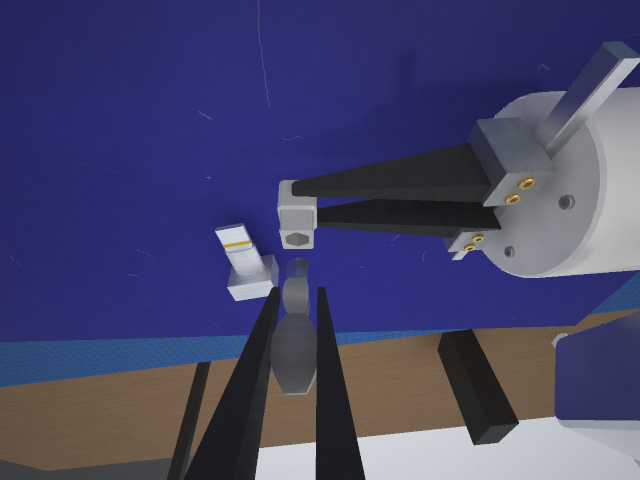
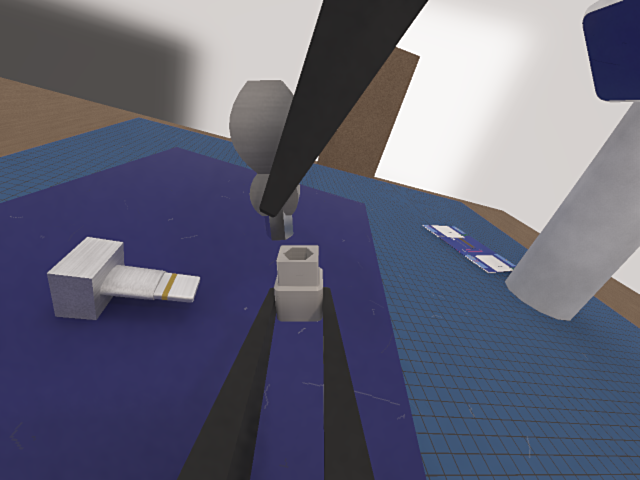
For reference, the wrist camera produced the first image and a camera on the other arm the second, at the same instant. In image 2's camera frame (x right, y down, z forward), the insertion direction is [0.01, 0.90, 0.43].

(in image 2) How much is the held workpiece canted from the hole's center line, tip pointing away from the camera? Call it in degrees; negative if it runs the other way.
+1
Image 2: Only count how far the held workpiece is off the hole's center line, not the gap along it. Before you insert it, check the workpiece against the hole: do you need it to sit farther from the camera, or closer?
Closer
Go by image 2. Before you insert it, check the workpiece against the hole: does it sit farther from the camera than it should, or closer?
Farther
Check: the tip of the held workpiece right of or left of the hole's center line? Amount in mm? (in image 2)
left, 5.8 mm
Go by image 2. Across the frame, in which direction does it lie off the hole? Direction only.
left
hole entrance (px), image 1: (297, 240)
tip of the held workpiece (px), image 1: (297, 262)
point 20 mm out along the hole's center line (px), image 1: (295, 289)
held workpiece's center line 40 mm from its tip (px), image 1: (296, 377)
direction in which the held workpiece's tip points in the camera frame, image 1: [-0.03, -0.86, 0.51]
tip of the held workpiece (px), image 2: (280, 235)
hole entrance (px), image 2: (298, 253)
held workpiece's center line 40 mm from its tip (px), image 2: (267, 100)
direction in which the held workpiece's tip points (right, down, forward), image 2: [0.02, 0.90, 0.44]
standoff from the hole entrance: 6.6 mm
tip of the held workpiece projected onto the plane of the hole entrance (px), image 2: (281, 253)
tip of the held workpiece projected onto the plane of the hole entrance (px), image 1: (297, 247)
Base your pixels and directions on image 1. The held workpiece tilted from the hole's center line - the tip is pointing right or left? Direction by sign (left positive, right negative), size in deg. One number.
+1
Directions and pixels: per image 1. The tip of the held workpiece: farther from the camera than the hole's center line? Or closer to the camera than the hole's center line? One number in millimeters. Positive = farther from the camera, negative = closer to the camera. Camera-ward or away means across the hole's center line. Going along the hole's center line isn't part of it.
+5.8
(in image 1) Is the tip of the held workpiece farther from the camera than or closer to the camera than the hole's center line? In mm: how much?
farther, 5.8 mm
